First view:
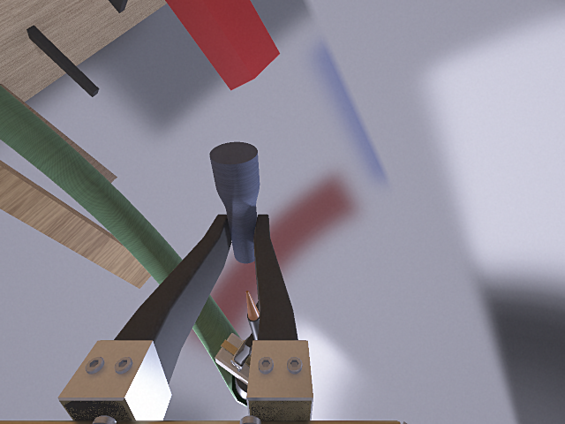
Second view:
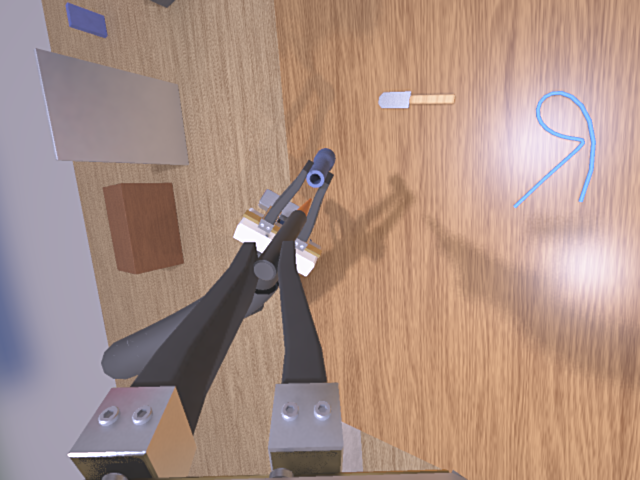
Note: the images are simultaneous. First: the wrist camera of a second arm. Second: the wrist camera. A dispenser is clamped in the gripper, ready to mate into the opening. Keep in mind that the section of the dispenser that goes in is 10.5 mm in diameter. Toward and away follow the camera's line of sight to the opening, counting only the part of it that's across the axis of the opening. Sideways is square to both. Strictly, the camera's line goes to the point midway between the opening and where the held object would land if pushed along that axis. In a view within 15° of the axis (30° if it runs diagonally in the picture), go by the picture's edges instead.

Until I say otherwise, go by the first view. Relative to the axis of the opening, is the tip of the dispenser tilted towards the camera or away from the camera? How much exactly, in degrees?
1.4° towards
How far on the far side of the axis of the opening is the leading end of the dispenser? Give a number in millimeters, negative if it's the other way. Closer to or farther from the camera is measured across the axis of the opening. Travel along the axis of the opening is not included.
2
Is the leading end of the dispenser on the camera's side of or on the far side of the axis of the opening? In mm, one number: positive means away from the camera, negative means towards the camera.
2
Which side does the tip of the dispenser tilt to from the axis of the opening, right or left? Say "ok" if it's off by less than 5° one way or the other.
ok
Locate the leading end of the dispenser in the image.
(247, 291)
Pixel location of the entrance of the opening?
(247, 253)
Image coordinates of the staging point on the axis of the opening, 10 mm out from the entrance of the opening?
(248, 262)
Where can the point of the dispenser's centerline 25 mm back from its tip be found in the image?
(251, 306)
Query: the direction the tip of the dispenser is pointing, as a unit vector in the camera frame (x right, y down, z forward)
[-0.06, -0.74, -0.67]
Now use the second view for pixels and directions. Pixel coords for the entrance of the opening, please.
(315, 179)
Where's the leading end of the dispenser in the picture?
(310, 199)
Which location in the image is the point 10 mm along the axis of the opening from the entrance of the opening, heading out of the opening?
(313, 182)
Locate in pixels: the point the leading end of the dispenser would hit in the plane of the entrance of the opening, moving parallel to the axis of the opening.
(319, 180)
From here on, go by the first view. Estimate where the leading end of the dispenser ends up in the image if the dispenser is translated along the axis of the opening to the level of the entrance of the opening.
(241, 252)
